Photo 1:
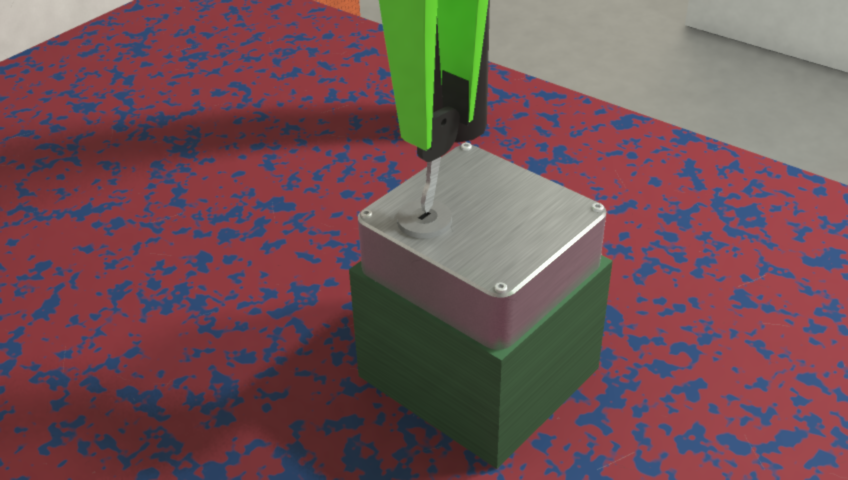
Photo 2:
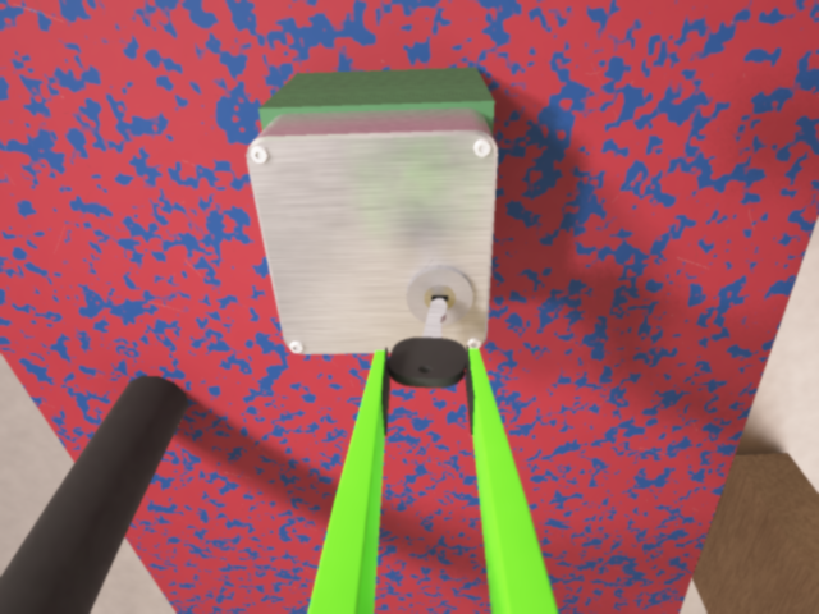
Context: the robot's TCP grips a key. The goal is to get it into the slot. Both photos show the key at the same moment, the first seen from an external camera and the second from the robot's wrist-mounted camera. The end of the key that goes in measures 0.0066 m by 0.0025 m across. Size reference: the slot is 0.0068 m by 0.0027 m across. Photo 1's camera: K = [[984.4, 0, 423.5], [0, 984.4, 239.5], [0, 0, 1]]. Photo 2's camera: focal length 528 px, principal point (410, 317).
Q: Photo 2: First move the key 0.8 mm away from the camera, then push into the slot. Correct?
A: No. Swing the key's rear end 6.8° right and 6.1° away from the camera, pivoting on its tip. Then make that move, and slide it straight in.
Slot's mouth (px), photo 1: (424, 215)
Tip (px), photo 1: (425, 210)
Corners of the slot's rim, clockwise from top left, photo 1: (417, 217), (426, 211), (431, 213), (421, 220)
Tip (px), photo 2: (440, 301)
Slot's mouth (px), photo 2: (439, 298)
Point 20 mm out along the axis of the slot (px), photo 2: (441, 327)
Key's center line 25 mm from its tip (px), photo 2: (433, 333)
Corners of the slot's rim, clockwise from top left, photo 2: (431, 295), (448, 295), (448, 301), (431, 301)
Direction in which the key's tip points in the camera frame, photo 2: [0.14, -0.47, 0.87]
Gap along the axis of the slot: 3.3 mm
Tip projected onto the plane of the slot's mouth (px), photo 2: (439, 296)
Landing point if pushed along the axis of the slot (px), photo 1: (425, 216)
